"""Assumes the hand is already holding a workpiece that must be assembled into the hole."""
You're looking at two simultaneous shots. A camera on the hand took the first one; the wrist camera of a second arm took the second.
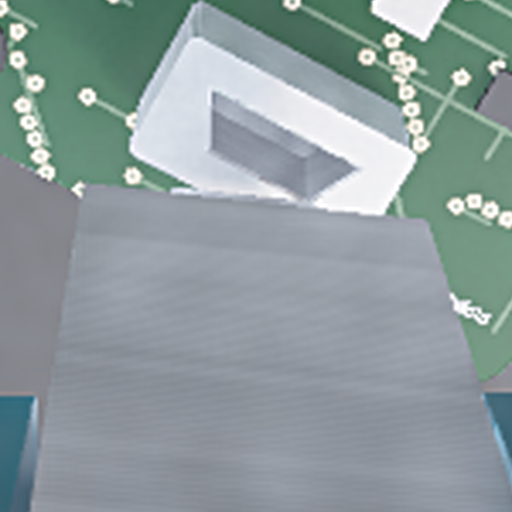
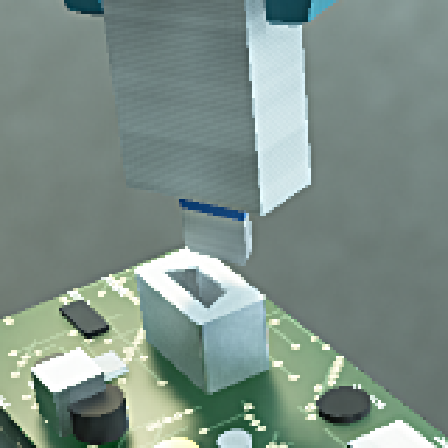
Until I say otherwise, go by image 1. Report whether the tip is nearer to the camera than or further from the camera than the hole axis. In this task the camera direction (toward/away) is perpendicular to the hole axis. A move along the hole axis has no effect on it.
further
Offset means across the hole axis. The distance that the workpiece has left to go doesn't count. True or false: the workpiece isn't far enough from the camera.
False
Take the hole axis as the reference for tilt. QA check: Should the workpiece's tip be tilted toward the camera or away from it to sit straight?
The tip should be tilted 3° away from the camera.
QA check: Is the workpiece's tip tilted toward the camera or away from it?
The tip is tilted 3° toward the camera.
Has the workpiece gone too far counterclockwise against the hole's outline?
Yes
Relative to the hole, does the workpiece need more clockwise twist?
Yes.
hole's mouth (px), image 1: x=272, y=153
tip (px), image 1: x=242, y=211
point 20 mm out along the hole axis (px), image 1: x=275, y=252
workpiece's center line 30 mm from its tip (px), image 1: x=256, y=418
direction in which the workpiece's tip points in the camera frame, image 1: [0.00, -0.34, 0.94]
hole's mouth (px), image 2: x=197, y=283
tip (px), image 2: x=223, y=254
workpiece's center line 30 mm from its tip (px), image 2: x=202, y=39
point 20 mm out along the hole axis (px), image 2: x=183, y=150
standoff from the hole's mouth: 2.9 mm
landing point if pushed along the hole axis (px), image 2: x=225, y=273
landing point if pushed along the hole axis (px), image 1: x=242, y=197
